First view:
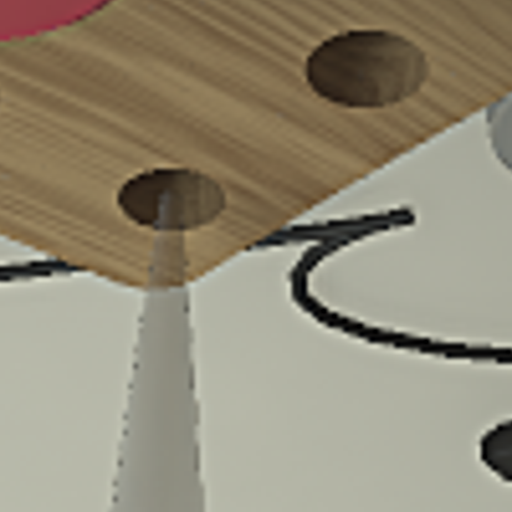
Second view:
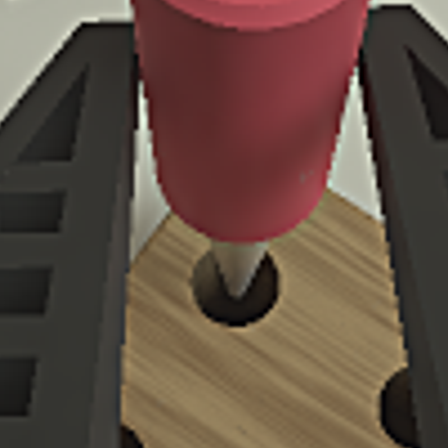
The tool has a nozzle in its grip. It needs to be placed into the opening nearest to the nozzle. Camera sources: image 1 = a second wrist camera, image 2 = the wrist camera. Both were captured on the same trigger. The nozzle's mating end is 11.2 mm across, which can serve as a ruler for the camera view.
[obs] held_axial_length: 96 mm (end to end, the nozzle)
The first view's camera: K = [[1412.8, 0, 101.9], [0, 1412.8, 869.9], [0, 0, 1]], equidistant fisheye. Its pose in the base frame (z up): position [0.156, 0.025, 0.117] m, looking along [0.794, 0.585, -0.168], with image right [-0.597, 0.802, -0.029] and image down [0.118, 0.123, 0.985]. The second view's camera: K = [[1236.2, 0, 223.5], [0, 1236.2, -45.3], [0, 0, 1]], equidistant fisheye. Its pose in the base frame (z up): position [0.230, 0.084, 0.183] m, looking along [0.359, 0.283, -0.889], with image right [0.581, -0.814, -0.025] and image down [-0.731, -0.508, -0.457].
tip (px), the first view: (171, 197)
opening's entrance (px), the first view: (172, 200)
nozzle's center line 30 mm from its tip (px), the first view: (160, 438)
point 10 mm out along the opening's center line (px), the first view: (171, 273)
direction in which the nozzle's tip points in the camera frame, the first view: [0.06, -0.99, 0.13]
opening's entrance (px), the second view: (235, 283)
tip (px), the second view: (236, 288)
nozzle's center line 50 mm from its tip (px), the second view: (242, 161)
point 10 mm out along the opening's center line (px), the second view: (234, 267)
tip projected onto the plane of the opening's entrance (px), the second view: (236, 289)
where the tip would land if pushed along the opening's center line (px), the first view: (171, 196)

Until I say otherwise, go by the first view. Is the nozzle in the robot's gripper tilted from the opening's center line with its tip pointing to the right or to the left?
right

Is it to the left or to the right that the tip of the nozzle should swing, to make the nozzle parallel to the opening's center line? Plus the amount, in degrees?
left, 2 degrees

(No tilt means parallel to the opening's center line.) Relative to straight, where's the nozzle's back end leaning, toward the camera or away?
It's leaning away from the camera.

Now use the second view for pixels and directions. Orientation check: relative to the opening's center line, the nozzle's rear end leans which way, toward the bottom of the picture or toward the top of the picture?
up

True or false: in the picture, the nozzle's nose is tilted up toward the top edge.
False
